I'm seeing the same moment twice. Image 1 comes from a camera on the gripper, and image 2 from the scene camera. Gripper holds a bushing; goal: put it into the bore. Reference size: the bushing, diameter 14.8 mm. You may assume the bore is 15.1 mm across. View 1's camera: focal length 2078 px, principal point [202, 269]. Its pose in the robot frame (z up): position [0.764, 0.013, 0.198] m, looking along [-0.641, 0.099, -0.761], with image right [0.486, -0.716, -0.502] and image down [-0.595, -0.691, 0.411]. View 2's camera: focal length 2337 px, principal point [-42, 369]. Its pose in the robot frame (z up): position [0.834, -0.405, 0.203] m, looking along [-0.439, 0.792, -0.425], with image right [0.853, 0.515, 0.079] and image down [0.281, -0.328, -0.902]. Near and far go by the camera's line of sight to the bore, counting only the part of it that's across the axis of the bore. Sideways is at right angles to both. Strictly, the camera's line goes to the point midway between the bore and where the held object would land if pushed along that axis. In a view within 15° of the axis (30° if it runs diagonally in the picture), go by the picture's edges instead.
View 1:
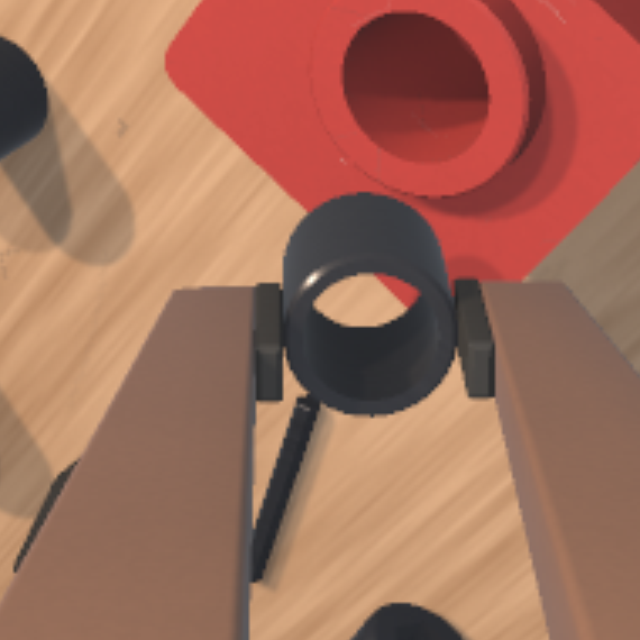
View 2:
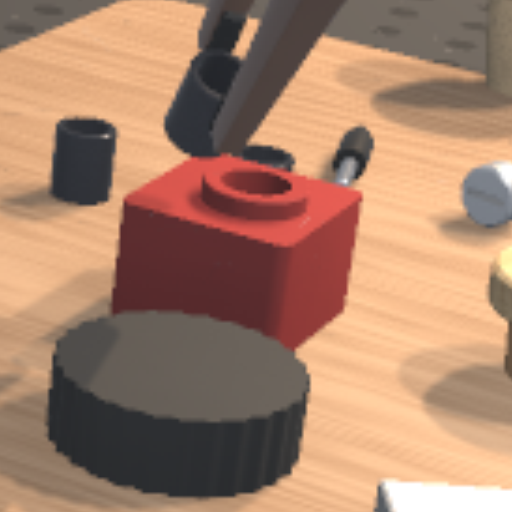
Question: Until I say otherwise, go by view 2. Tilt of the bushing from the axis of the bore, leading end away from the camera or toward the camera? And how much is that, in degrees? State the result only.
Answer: 26° away
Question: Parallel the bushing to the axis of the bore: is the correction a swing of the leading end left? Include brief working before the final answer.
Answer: Leading end at [197, 131]
10 mm back along its center line: [213, 99]
If it were straight, that would be at [203, 85]
The difference has a component of 11.8 px right
At about 4.9 px/mm, that's 11.8 / 4.9 = 2.4 mm
Its back end leans asin(2.4 / 10) = 14° that way, so its leading end points left
=> no
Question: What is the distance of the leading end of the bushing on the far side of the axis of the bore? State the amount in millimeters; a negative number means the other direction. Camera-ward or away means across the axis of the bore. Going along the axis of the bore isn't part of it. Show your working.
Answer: View 2: leading end at [197, 131], bore at [256, 182]
View 1: leading end at [363, 269], bore at [414, 88]
Let g be the gap along the axis, d the offset away from view 2's camera, and s the offset to the right in view 2
s ≈ -13.5 mm
In view 2 it looks 8.8 mm out along the axis: 0.94 g + 0.34 d = 8.8
In view 1 it looks 9.9 mm across the axis (down is positive): -0.85 d - 0.52 s = 9.9
Solving: g = 10.6 mm, d = -3.4 mm
=> -3.4
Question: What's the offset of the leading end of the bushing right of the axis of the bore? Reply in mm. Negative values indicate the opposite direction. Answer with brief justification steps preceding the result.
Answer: Leading end at [197, 131], bore at [256, 182]
Gap along the axis ≈ 10.6 mm
Pushed straight in, it lands at [191, 179]
Its miss has a component of 64.8 px left
Scale that way ≈ 4.79 px/mm
Offset = 64.8 / 4.79 = 13.5 mm
=> -13.5
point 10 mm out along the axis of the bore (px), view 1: [366, 127]
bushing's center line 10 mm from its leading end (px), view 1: [367, 307]
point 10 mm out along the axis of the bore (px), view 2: [262, 137]
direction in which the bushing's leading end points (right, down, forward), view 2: [-0.24, 0.58, 0.78]
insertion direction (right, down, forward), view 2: [-0.08, 0.90, 0.42]
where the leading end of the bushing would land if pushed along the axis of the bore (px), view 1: [412, 223]
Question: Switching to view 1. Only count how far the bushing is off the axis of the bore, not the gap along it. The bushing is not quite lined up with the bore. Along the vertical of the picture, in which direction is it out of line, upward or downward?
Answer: Downward
